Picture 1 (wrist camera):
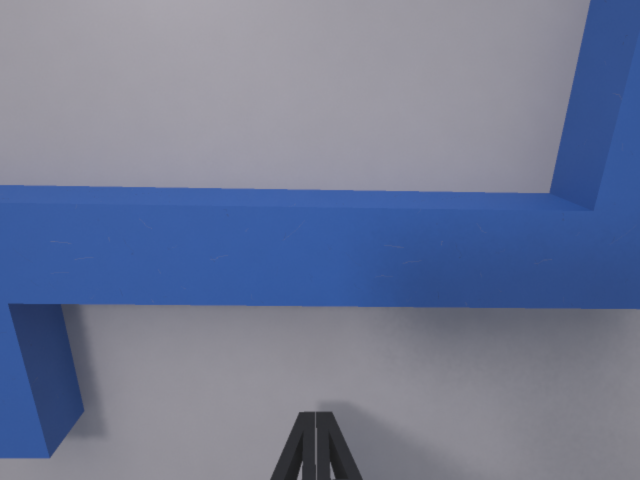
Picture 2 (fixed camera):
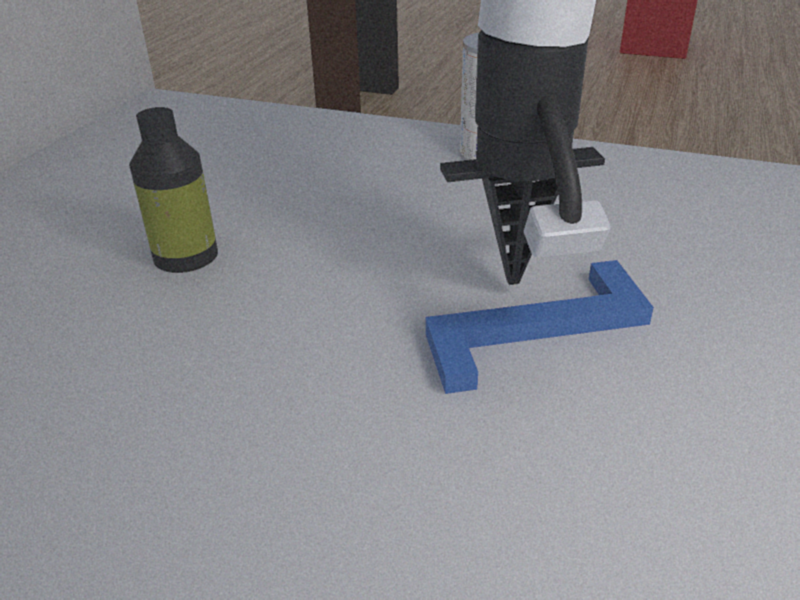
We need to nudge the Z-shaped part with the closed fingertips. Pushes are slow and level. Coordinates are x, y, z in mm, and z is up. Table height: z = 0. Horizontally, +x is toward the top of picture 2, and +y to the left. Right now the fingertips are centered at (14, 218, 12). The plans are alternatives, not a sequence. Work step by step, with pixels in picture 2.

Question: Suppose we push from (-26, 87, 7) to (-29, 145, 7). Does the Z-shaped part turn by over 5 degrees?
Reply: Center of mass: (539, 320)
Path: (694, 314) to (618, 318)
The line of the push goes through the center of mass.
That leaves almost no lever to turn it.
Answer: No.

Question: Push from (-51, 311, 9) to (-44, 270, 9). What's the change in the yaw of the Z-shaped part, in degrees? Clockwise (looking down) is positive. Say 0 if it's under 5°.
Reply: Center of mass: (539, 320)
Path: (394, 338) to (450, 331)
The line of the push goes through the center of mass.
That leaves almost no lever to turn it.
Answer: 0
